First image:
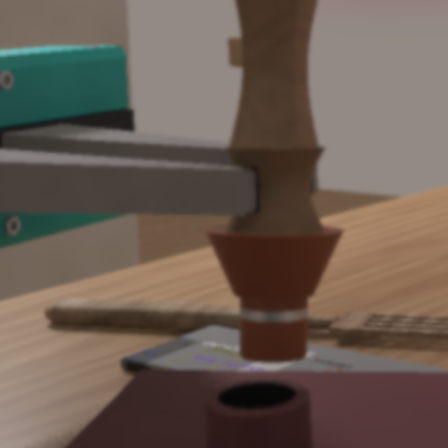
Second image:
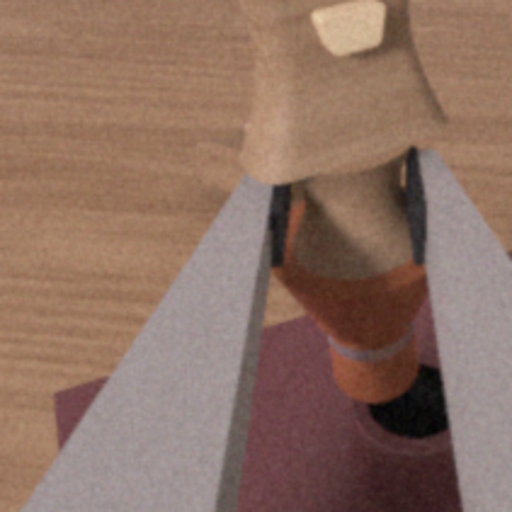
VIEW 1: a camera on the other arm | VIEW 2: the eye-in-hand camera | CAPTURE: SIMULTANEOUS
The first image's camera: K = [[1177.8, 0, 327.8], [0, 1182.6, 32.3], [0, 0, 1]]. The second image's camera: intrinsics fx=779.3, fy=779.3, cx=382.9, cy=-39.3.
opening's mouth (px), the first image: (257, 395)
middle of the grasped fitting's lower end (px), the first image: (273, 356)
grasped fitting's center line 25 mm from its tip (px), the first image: (274, 230)
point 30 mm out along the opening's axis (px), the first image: (250, 243)
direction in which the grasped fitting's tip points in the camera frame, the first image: [-0.01, 1.00, -0.07]
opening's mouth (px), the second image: (414, 398)
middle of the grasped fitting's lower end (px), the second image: (377, 369)
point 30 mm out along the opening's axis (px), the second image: (417, 237)
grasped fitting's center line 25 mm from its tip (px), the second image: (359, 235)
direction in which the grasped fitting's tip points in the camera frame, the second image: [0.11, 0.96, 0.27]
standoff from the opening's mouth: 6.0 mm
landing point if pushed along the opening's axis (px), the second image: (376, 400)
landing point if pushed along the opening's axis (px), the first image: (274, 386)
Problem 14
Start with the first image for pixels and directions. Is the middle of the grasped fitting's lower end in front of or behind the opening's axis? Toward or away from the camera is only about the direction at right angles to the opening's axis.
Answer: behind
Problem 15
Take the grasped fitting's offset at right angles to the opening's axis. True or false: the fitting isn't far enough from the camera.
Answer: False
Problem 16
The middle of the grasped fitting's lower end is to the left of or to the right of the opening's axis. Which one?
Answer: right
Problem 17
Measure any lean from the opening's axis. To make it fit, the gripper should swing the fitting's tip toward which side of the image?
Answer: Right
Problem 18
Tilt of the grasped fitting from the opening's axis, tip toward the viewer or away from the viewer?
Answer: toward
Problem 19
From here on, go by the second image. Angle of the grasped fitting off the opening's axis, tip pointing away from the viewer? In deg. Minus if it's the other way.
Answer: 1
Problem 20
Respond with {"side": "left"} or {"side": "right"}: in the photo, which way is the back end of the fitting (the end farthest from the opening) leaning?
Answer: {"side": "left"}
